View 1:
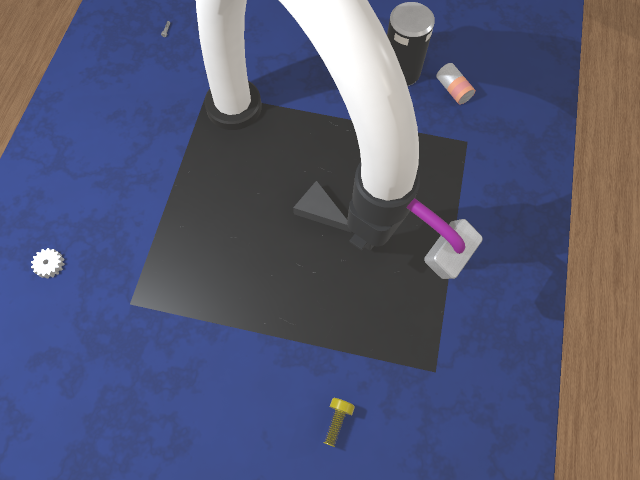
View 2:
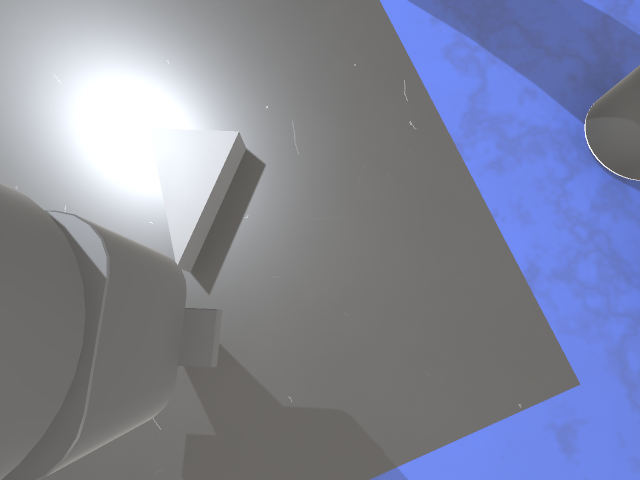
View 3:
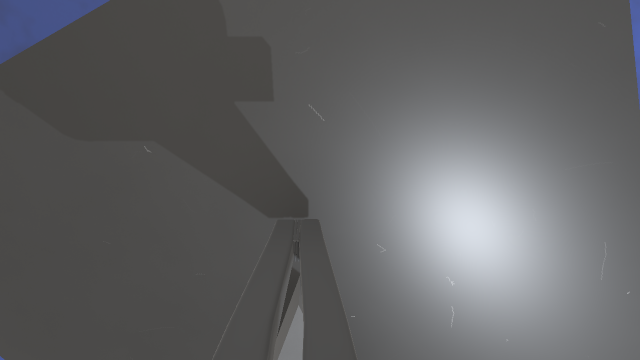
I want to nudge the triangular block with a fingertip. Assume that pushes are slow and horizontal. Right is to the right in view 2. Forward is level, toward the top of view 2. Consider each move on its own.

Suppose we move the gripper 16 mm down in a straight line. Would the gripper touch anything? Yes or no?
Yes

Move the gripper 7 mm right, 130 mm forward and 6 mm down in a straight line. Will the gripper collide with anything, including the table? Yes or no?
Yes

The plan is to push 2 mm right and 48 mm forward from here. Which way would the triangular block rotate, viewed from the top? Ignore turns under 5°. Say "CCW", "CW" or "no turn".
no turn

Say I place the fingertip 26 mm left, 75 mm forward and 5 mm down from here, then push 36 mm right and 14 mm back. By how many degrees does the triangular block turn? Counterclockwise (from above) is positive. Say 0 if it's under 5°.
35

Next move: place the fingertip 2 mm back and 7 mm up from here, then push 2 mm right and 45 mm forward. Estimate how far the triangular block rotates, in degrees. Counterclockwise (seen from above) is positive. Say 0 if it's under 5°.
0

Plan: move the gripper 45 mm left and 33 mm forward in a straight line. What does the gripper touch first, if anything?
Nothing

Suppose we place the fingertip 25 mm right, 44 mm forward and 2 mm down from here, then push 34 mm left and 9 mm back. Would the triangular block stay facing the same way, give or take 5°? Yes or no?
No

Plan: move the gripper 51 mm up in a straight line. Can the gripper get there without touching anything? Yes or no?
Yes

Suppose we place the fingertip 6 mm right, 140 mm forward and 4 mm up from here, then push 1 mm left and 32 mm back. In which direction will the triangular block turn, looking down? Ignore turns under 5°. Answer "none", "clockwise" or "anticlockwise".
none

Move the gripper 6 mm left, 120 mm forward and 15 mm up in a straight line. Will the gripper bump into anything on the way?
Yes.
